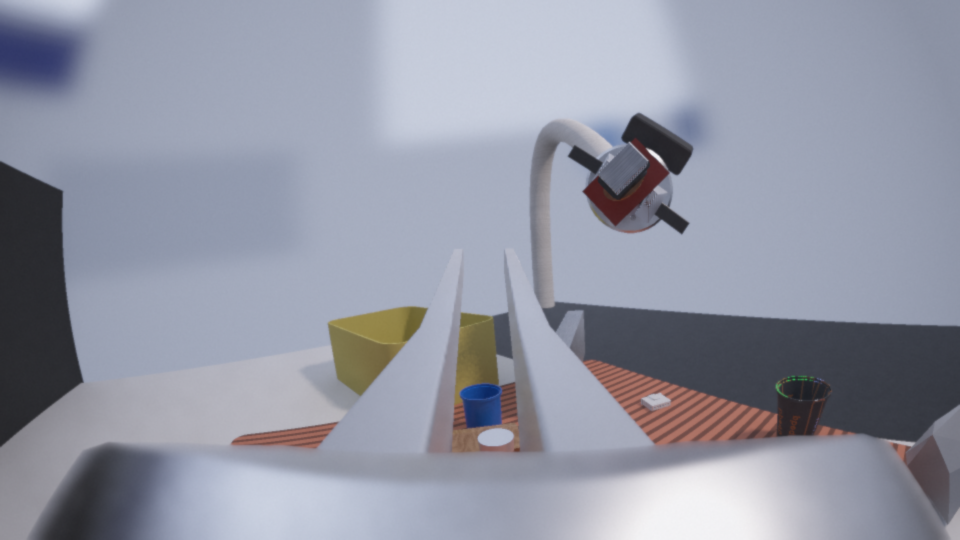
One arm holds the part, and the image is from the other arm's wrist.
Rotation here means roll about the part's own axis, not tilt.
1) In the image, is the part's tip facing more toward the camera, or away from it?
Toward

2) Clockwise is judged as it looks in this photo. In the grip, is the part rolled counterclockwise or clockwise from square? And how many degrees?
13° clockwise

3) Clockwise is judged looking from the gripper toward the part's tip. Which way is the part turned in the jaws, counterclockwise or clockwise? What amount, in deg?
13° counterclockwise
